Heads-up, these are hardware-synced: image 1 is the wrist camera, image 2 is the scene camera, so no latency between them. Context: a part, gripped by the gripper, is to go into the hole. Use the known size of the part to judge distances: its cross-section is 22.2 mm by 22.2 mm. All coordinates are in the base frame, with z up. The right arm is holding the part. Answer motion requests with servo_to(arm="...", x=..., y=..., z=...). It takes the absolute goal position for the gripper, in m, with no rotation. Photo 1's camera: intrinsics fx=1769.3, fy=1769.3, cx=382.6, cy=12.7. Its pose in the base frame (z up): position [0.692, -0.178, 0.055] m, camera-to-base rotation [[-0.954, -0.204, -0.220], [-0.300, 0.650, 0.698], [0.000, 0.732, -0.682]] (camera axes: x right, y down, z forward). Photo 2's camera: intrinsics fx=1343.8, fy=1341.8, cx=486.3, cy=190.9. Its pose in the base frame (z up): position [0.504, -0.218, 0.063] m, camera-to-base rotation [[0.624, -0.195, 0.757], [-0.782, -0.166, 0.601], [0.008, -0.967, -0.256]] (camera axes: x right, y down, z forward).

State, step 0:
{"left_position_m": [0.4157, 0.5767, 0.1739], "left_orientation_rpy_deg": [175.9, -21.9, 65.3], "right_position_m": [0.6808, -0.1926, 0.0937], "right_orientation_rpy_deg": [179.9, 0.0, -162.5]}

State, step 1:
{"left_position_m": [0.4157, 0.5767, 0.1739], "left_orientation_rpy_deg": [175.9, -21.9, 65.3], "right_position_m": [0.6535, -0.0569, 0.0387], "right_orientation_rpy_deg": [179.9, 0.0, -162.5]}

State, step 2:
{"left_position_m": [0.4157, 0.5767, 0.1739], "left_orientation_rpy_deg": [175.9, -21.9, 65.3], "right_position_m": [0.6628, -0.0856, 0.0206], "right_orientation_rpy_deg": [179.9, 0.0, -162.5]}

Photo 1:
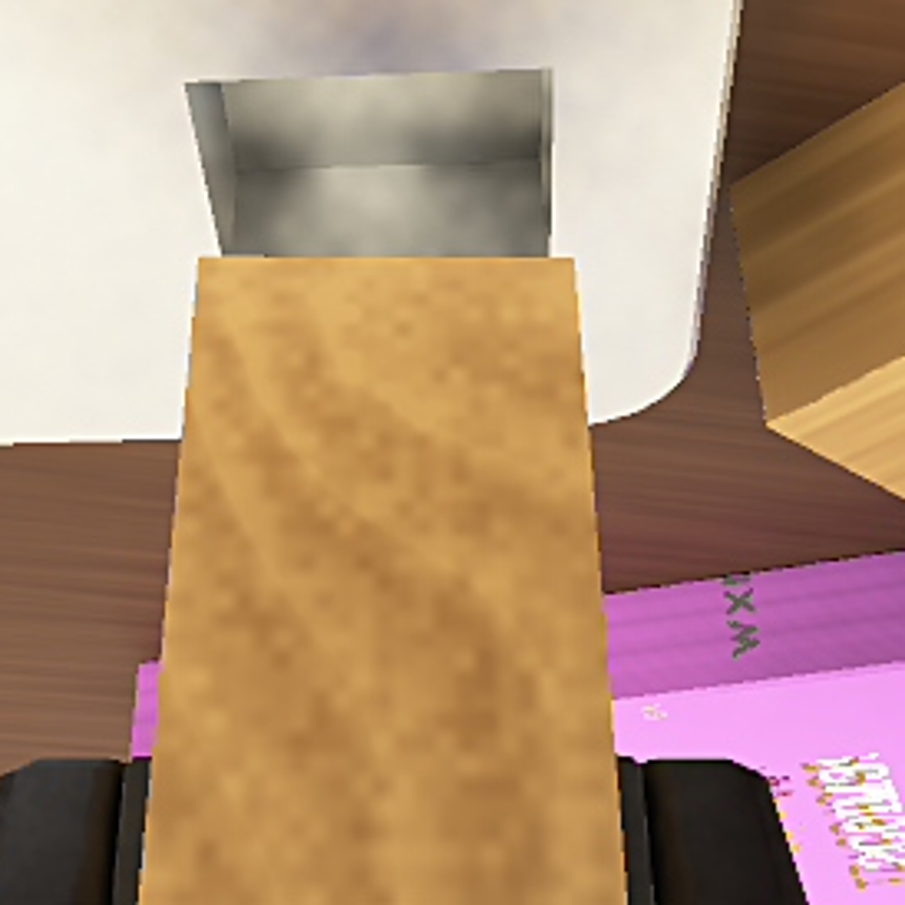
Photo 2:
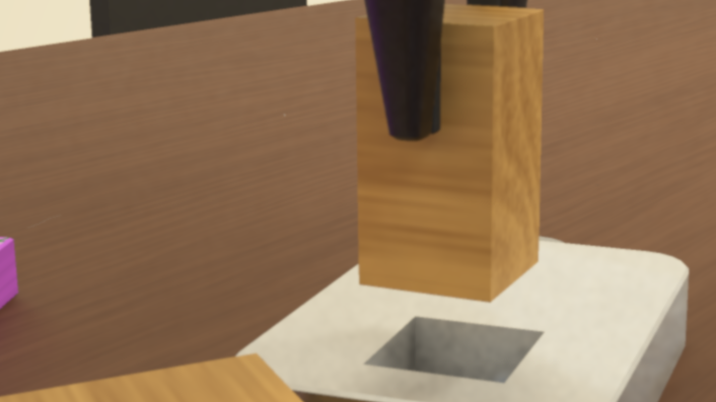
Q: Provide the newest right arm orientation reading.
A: [179.9, 0.0, -162.5]
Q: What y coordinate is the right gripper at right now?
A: -0.0856
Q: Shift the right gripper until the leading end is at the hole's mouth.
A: servo_to(arm="right", x=0.6635, y=-0.0863, z=0.0077)
